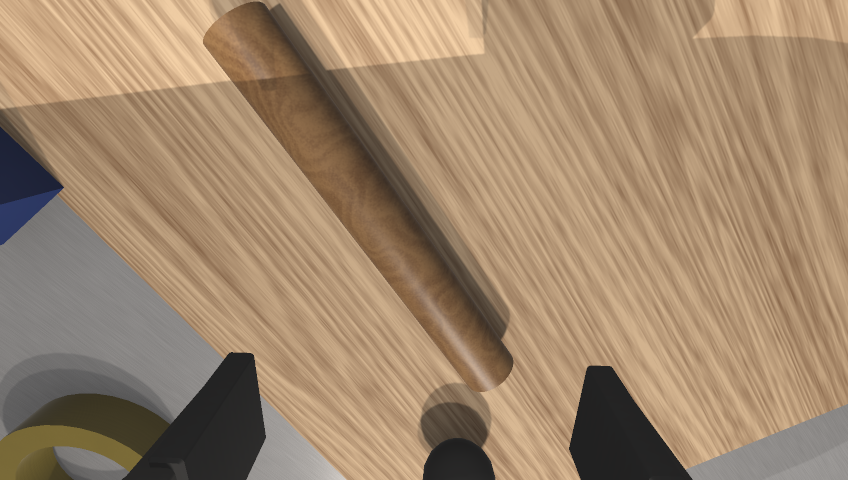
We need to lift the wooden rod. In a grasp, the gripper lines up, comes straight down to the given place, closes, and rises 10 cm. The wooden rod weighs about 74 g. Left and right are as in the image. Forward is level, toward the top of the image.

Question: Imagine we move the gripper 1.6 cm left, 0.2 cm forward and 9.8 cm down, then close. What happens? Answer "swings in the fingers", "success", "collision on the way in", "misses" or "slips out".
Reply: slips out

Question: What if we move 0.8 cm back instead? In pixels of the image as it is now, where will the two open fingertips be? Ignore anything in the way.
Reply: (266, 424) and (571, 435)

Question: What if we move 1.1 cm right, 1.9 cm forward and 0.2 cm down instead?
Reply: (307, 316) and (641, 328)

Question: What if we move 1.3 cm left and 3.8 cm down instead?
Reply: (270, 306) and (492, 314)

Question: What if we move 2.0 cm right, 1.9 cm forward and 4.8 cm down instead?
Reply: (376, 240) and (595, 247)
